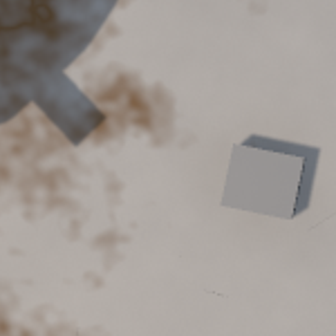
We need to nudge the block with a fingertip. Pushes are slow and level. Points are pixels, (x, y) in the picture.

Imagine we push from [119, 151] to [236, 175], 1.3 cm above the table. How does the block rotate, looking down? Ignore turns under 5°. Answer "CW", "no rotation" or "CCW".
no rotation
